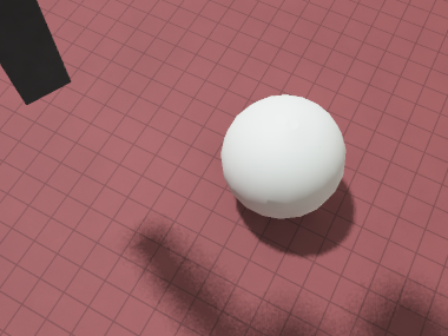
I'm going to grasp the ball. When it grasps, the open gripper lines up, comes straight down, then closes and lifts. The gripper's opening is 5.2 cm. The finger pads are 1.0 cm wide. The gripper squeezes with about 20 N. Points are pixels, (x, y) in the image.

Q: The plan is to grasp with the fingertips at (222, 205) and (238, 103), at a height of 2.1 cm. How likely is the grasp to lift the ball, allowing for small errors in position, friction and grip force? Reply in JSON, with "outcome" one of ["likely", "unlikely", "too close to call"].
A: {"outcome": "too close to call"}
